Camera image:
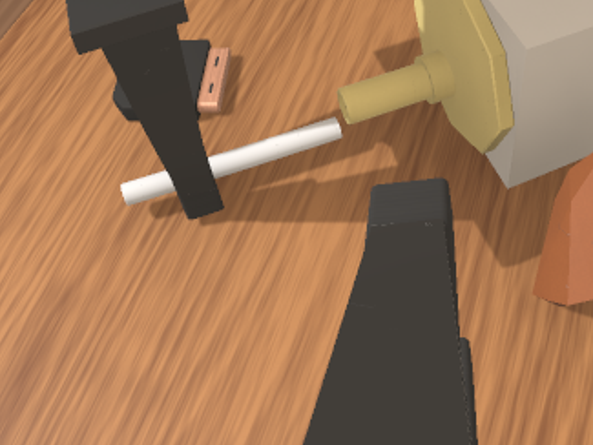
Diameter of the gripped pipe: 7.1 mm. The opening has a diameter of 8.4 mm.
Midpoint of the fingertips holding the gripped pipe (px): (197, 186)
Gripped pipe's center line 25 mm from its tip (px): (263, 151)
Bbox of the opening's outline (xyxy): [338, 94, 347, 119]
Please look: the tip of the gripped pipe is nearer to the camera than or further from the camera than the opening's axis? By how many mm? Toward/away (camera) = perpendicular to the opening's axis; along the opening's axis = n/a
Unclear from this view: probably between 2.0 mm nearer and 12.0 mm further. I'd look again from closer, or from another side.
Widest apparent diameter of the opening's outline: 27 px
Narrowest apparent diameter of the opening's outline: 5 px
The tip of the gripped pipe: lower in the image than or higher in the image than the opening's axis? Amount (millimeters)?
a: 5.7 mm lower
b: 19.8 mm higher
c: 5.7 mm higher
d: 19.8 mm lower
a
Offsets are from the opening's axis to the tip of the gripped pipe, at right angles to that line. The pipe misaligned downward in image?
Yes
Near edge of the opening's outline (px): (345, 106)
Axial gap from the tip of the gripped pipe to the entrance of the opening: 2.5 mm
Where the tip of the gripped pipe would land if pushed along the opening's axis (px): (345, 125)
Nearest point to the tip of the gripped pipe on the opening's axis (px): (335, 109)
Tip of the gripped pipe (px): (338, 127)
